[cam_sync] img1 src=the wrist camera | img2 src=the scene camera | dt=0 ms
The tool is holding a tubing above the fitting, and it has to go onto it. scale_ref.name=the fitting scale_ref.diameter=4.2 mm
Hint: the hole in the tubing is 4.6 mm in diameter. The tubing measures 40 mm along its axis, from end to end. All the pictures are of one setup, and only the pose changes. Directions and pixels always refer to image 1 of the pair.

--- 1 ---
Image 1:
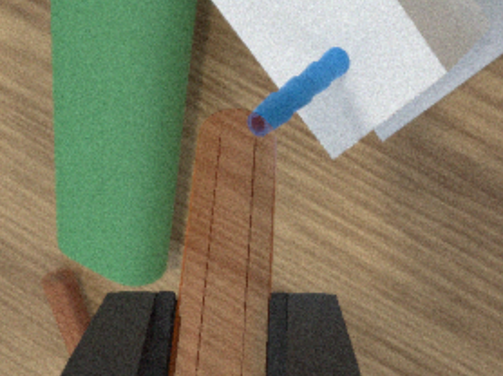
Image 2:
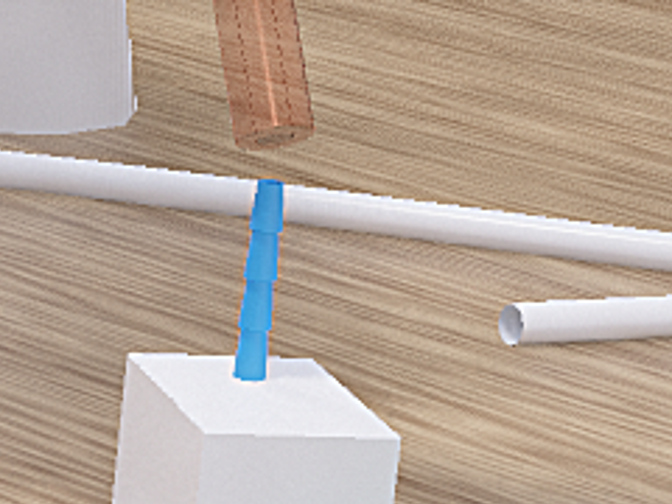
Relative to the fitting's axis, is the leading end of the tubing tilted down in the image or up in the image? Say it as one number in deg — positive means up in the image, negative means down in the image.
28

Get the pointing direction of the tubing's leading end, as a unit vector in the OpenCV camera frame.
[0.01, -0.84, 0.55]

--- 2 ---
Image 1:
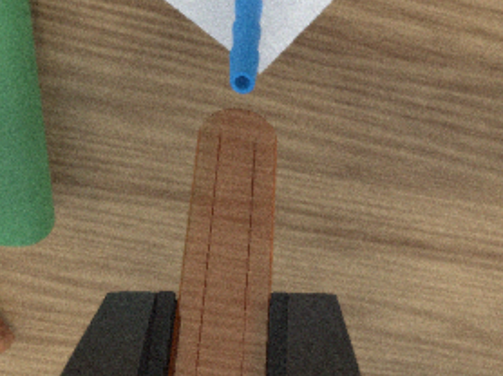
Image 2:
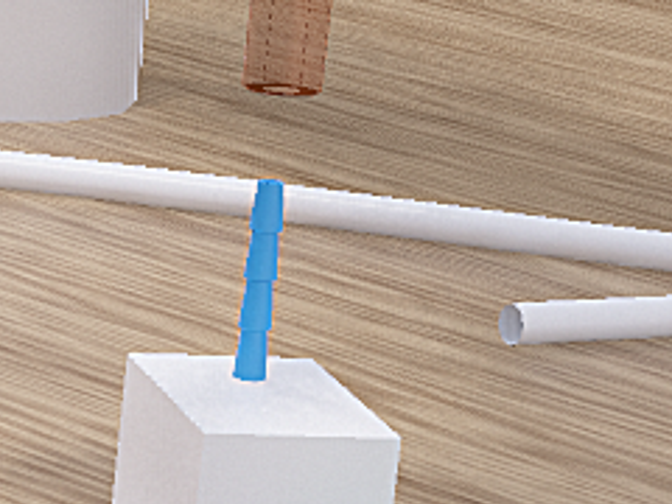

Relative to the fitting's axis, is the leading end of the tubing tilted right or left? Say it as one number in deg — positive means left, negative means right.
0

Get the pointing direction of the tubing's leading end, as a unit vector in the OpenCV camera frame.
[0.01, -0.84, 0.55]

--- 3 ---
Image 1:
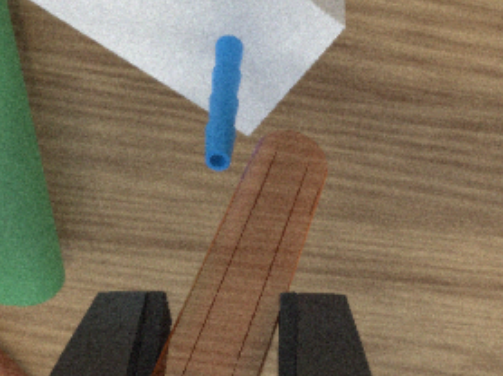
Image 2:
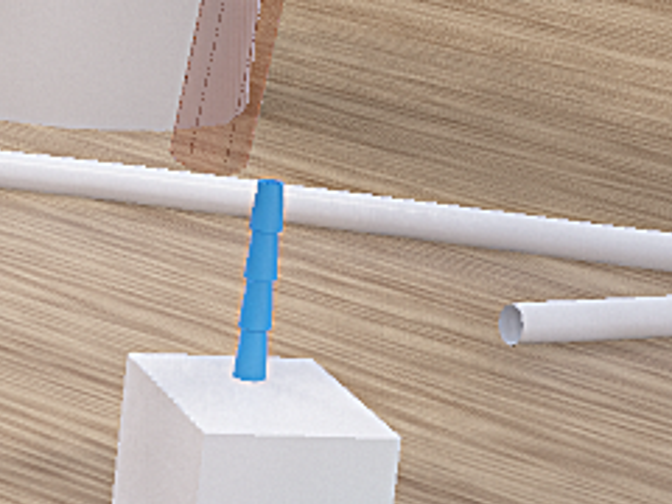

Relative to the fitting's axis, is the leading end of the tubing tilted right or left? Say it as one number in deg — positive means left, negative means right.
-12

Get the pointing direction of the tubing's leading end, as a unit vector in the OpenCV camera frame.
[0.21, -0.75, 0.63]

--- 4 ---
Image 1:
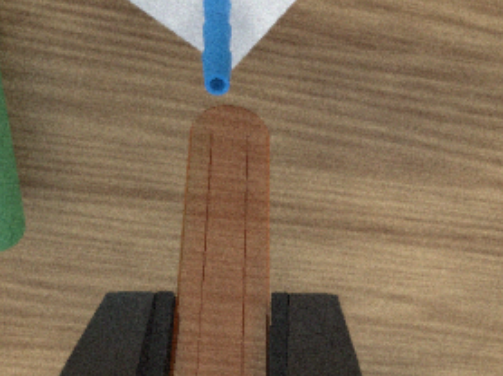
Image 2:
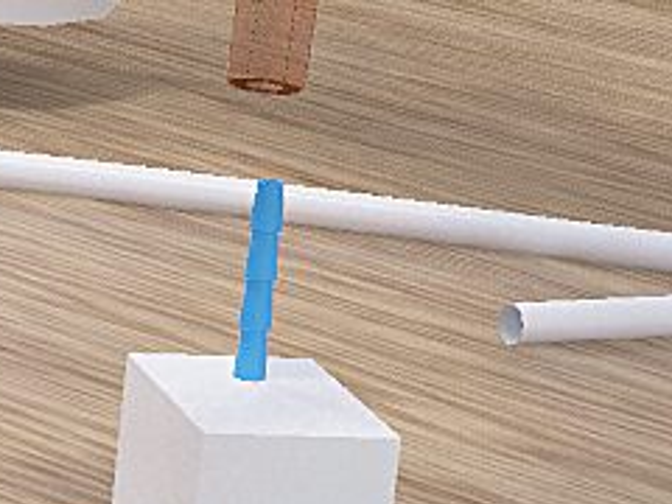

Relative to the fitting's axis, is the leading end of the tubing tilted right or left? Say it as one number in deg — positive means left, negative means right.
-2

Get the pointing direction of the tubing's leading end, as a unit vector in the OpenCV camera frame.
[-0.02, -0.85, 0.53]

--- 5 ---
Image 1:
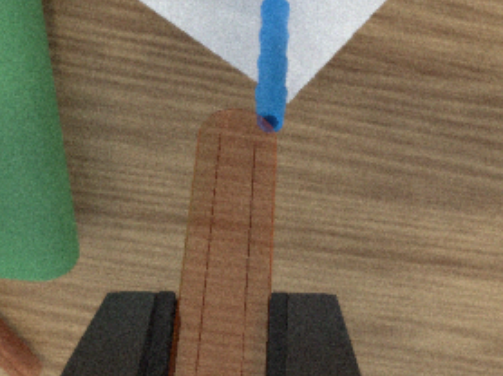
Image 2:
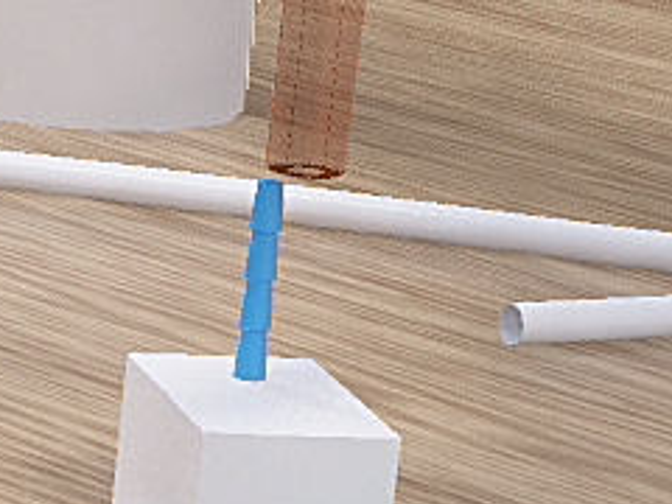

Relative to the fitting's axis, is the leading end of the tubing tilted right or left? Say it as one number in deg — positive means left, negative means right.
0

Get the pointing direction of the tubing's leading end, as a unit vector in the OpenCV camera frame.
[0.01, -0.84, 0.55]

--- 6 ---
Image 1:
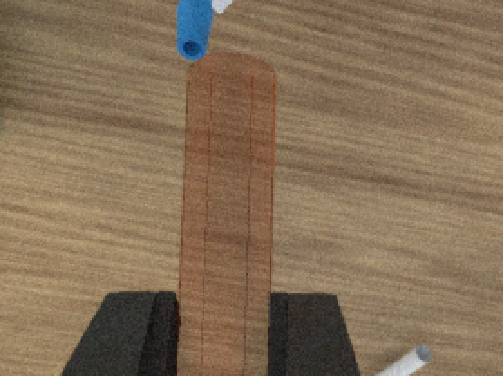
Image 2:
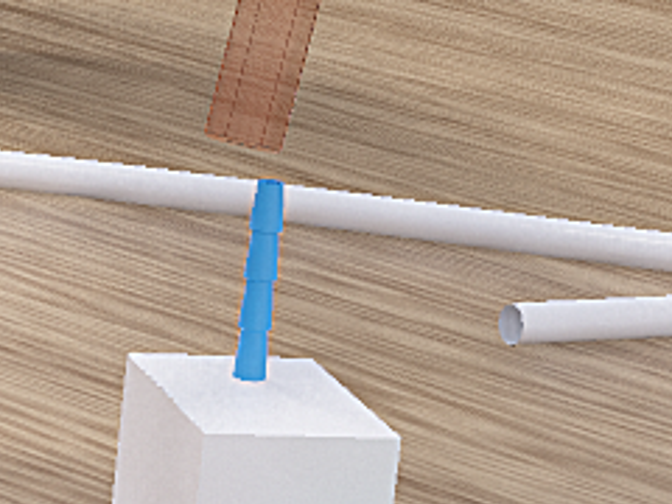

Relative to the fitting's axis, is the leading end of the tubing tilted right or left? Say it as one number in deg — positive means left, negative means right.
2

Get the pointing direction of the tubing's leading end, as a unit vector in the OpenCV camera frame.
[0.02, -0.99, 0.14]
